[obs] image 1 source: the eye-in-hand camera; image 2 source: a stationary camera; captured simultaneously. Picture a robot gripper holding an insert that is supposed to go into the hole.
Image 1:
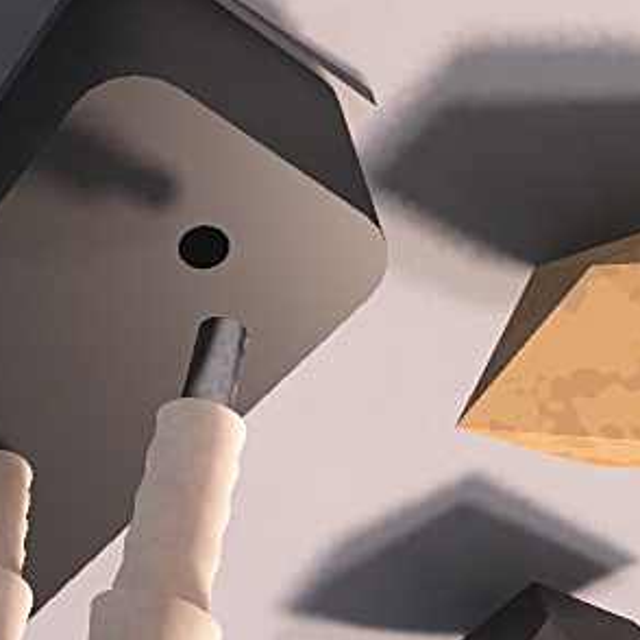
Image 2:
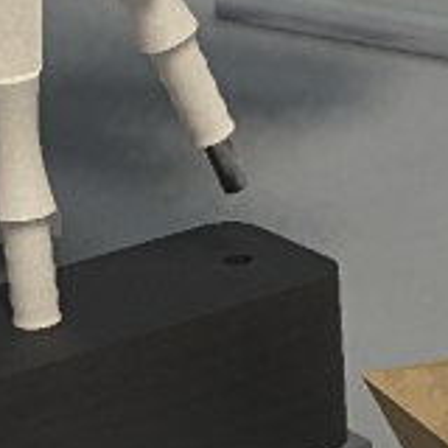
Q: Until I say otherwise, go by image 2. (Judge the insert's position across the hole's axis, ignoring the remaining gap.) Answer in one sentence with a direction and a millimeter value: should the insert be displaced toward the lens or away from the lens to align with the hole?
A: It should be displaced 0.8 mm away from the lens.
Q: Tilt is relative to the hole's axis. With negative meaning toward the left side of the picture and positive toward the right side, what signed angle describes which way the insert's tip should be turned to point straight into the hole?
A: -18°
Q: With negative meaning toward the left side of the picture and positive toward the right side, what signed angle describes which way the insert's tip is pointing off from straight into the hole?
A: +18°
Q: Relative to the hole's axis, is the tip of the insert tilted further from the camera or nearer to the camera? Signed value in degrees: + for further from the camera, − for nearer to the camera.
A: 9
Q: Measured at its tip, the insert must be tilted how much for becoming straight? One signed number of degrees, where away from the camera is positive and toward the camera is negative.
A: -9°
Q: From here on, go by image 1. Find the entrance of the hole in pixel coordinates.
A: (203, 247)
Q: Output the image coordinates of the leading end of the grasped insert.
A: (223, 331)
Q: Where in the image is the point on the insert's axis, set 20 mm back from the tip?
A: (168, 565)
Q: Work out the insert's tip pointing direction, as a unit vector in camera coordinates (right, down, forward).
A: [0.26, -0.79, 0.56]
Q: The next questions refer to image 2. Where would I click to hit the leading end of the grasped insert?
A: (236, 187)
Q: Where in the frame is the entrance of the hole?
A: (237, 259)
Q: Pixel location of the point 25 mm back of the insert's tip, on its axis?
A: (165, 28)
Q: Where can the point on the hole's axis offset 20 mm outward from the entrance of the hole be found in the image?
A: (226, 121)
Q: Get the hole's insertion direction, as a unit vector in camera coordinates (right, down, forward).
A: [0.09, 0.88, 0.46]
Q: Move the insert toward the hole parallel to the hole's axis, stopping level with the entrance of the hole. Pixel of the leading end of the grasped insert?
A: (241, 261)
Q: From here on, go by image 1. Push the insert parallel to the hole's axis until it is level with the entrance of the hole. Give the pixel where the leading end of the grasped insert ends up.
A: (214, 252)
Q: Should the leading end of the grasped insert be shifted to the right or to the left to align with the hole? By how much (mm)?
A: left, 0.8 mm
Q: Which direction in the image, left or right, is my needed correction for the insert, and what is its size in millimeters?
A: Left, 0.8 mm
